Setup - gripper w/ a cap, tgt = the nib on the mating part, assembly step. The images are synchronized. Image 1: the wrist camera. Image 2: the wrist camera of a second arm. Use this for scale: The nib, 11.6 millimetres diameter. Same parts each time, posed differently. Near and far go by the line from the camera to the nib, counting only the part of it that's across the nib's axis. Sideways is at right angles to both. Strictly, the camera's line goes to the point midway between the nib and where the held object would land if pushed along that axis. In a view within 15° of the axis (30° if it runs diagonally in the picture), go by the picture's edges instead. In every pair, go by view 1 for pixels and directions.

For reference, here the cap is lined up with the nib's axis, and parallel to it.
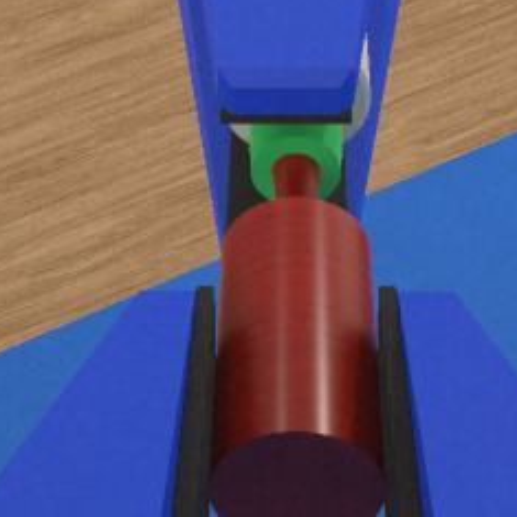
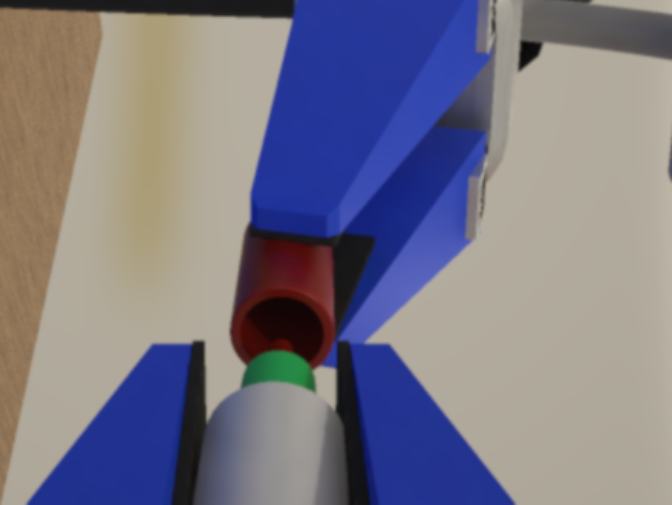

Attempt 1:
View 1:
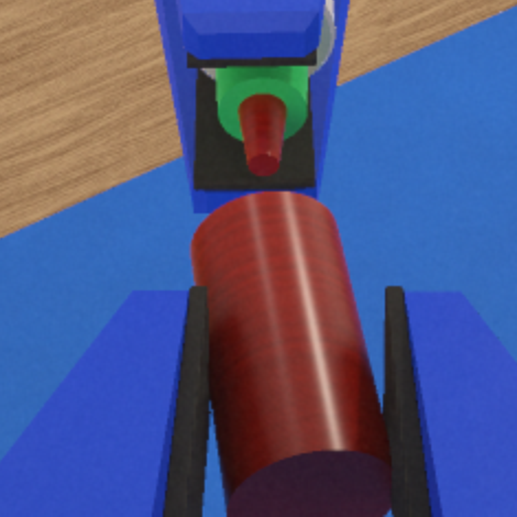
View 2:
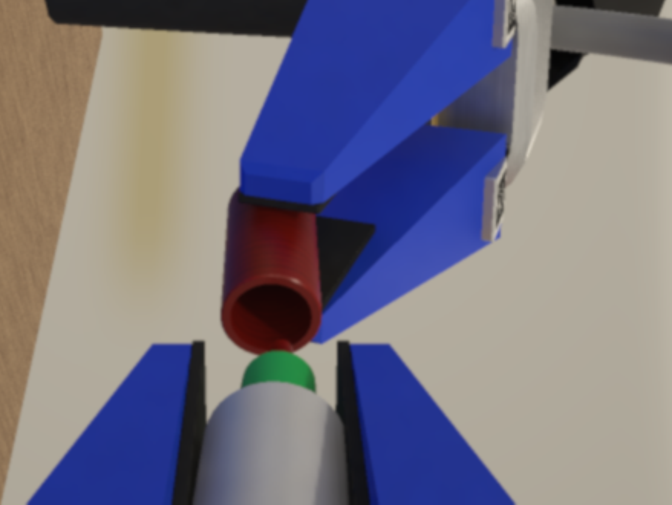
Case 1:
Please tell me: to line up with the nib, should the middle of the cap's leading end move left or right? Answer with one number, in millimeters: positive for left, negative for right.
0

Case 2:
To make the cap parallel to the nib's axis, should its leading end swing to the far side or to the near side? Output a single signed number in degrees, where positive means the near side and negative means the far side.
-2.5

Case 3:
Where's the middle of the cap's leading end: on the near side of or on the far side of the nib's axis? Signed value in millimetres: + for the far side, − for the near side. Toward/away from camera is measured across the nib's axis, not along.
+2

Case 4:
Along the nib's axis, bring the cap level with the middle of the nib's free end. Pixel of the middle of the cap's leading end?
x=262, y=177

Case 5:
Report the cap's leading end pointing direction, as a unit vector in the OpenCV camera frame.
[-0.15, -0.58, 0.80]

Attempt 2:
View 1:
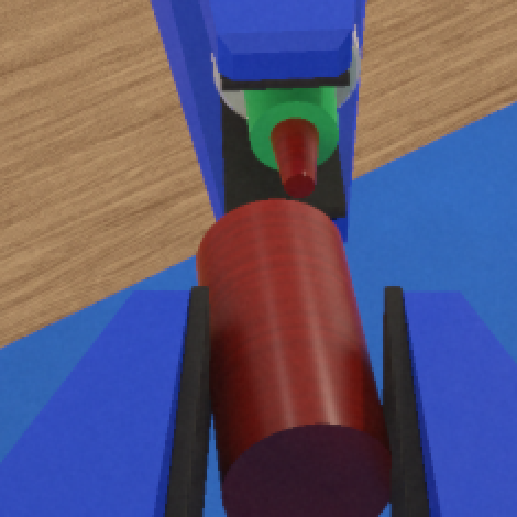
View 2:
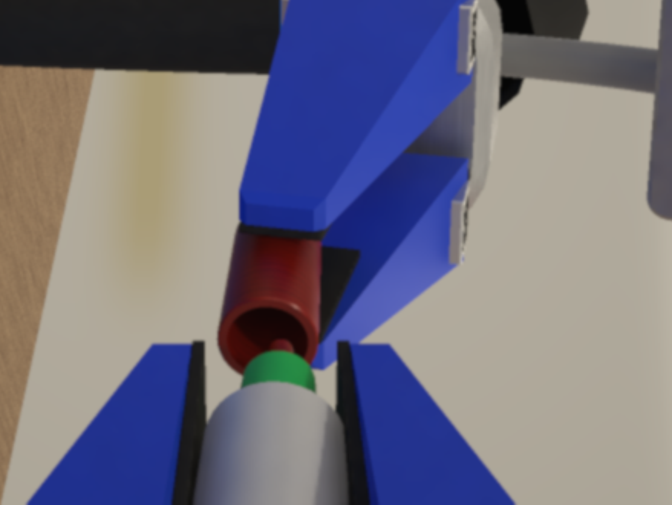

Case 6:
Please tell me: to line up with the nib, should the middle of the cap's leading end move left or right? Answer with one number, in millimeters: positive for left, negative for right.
-4

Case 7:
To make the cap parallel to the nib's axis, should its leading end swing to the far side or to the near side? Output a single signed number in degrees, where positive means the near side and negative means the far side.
+0.6

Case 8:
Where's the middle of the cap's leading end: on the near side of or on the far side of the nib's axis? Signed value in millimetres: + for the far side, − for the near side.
+2

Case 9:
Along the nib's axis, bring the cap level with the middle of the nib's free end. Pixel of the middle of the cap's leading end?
x=265, y=204

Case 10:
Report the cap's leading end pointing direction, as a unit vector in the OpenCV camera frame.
[-0.12, -0.46, 0.88]

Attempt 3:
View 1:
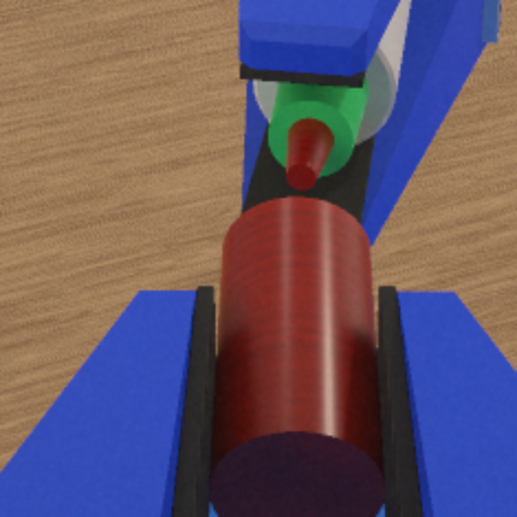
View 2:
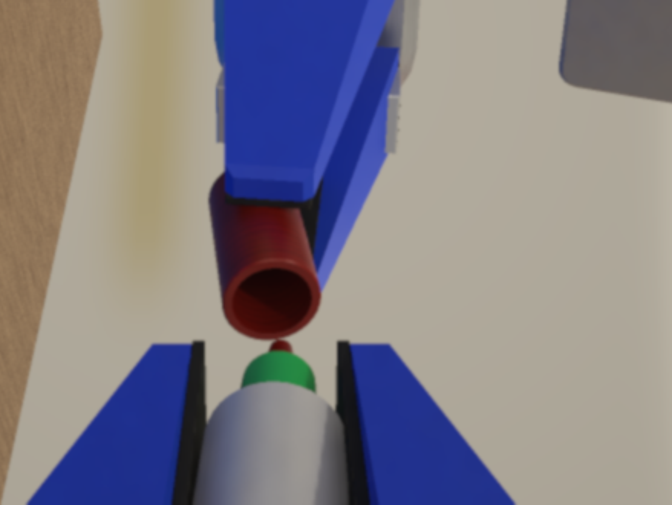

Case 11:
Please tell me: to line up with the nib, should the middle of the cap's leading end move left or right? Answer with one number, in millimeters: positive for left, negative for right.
+1

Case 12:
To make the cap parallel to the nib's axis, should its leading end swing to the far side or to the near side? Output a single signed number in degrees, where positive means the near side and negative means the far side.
-7.9

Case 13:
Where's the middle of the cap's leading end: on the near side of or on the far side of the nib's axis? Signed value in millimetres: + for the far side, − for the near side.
+2

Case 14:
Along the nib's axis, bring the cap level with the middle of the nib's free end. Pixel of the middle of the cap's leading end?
x=310, y=191

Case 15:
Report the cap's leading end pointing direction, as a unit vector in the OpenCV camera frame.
[0.01, -0.49, 0.87]

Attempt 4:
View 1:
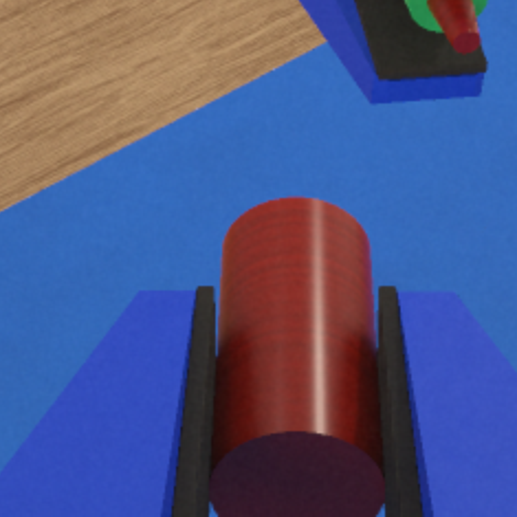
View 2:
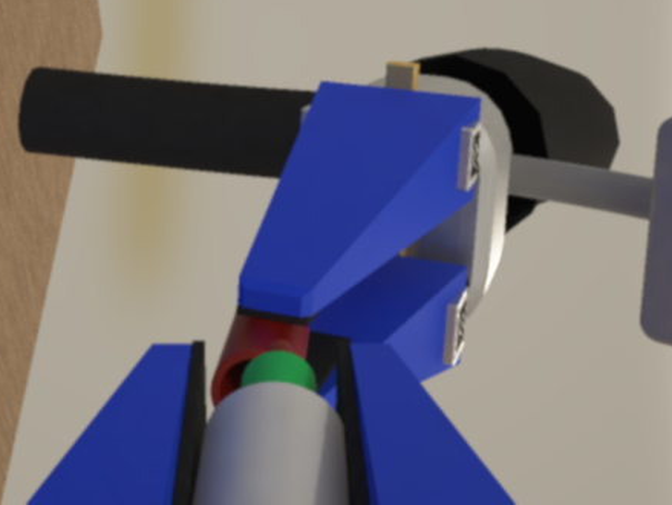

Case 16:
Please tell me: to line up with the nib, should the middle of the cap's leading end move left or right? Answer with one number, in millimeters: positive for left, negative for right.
-26

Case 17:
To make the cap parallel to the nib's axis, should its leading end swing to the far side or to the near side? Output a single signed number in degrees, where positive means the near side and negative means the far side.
+5.7

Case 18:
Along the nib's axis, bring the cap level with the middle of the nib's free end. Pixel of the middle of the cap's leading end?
x=260, y=92

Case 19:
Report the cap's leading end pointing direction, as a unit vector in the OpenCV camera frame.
[0.01, -0.49, 0.87]

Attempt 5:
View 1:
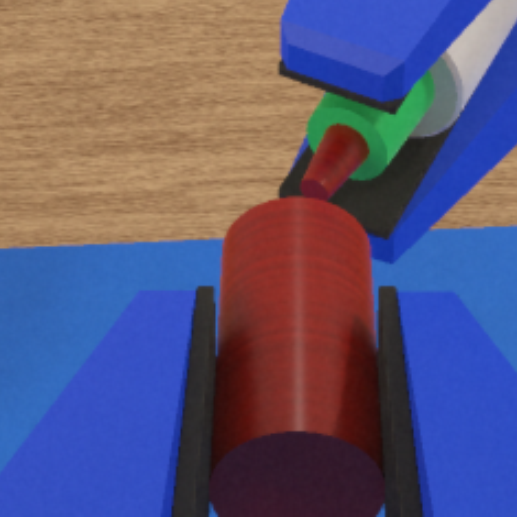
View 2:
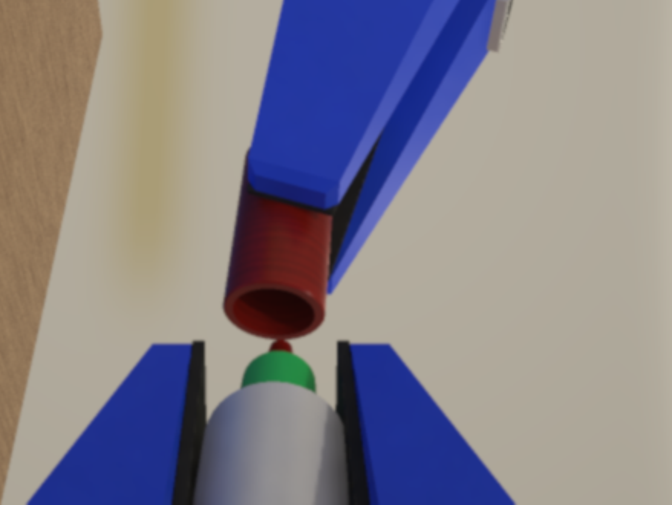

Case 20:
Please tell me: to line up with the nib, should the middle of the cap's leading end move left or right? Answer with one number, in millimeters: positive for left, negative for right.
+2

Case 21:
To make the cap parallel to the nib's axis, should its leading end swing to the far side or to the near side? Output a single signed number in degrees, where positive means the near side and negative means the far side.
+13.8

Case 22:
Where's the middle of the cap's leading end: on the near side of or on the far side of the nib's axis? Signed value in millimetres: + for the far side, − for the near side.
+1

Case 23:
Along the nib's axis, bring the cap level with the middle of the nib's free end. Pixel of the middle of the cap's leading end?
x=327, y=205

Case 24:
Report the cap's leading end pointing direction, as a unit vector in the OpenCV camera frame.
[0.01, -0.49, 0.87]
